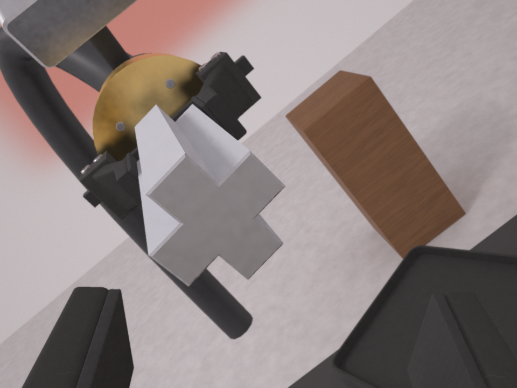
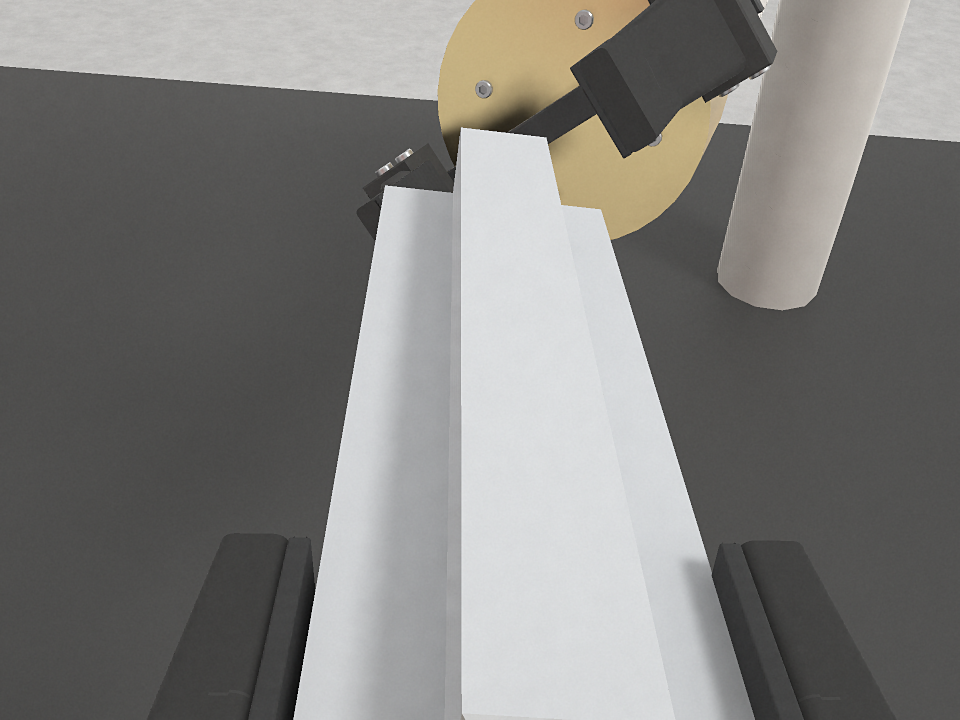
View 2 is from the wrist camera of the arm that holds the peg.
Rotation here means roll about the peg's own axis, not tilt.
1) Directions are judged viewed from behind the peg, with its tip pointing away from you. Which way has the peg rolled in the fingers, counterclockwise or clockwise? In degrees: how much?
Clockwise, 5°
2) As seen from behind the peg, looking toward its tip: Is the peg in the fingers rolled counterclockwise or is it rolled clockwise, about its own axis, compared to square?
Clockwise
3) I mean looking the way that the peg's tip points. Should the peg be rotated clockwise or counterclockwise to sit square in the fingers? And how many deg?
Counterclockwise, 5°
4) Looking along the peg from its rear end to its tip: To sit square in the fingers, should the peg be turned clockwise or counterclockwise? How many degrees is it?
Counterclockwise, 5°
